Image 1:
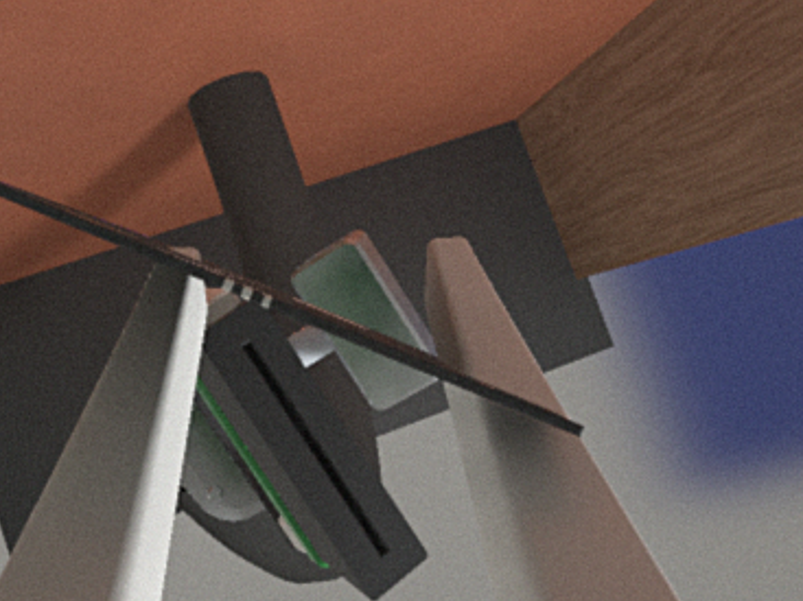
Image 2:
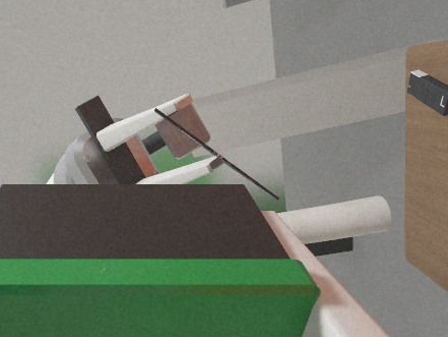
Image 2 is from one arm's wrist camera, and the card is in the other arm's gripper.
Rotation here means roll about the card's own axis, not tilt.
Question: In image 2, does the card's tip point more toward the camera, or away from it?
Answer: Toward
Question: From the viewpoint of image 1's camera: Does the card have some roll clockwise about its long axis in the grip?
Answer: Yes
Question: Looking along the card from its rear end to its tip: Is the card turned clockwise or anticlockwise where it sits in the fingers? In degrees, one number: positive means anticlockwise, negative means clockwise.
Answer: -25
